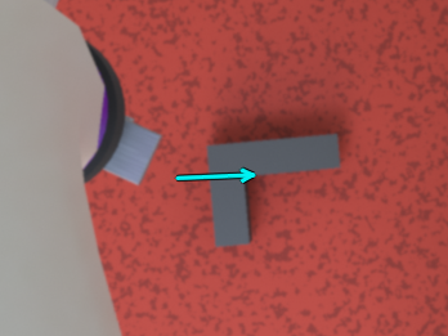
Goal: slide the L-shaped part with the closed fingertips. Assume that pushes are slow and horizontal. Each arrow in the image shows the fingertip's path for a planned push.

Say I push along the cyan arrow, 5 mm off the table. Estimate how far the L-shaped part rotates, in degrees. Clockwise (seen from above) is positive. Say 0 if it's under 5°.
0

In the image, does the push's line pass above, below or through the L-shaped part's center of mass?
Through it

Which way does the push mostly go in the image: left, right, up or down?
right
